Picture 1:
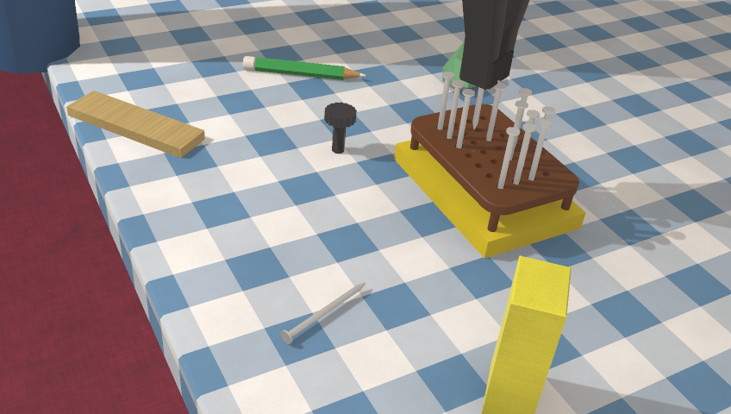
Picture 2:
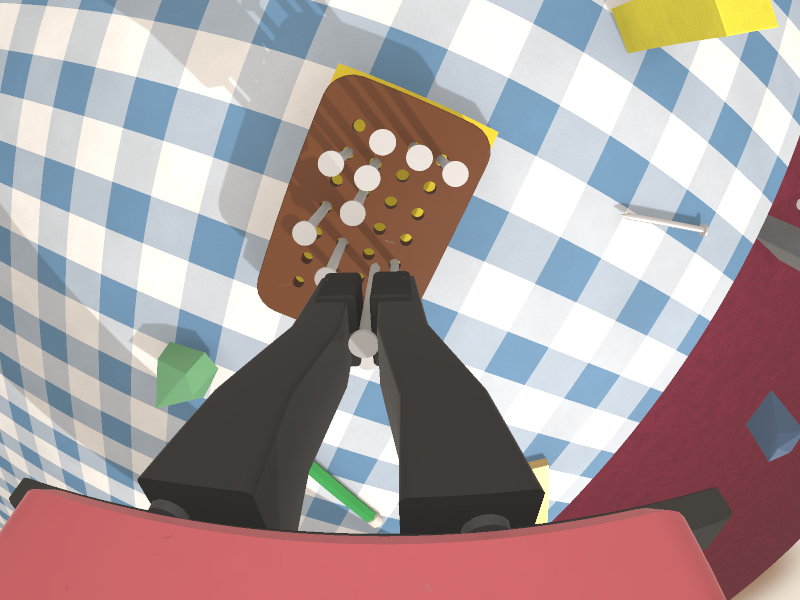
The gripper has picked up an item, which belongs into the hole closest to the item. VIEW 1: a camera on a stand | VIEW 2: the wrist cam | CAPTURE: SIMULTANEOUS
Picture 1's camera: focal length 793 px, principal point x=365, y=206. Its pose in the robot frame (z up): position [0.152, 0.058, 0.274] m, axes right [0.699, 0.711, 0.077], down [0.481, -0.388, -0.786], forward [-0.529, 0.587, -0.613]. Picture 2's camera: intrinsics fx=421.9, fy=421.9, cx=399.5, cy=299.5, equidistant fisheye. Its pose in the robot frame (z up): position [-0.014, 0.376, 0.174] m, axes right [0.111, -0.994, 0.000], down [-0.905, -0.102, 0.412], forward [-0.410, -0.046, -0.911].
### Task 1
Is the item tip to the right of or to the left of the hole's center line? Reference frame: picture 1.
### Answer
Left

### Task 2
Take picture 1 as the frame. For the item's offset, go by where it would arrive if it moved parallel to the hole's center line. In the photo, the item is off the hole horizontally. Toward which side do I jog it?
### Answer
The right side

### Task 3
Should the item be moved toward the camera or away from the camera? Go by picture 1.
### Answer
away from the camera

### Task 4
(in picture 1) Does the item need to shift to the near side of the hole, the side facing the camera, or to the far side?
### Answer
far

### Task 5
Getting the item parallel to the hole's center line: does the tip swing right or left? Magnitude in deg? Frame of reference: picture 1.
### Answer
Left, 1 degree
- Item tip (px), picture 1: x=474, y=129
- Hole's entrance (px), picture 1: x=474, y=142
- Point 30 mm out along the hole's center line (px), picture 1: x=482, y=96
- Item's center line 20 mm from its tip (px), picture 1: x=479, y=98
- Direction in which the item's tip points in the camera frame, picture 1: [-0.07, 0.79, 0.61]
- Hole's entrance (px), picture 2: x=368, y=254
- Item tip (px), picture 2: x=375, y=263
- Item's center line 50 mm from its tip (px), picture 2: x=364, y=337
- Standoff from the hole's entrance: 10.1 mm
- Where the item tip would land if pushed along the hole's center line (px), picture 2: x=377, y=253
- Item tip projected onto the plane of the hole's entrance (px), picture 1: x=471, y=144

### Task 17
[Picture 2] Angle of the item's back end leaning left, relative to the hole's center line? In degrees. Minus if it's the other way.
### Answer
0
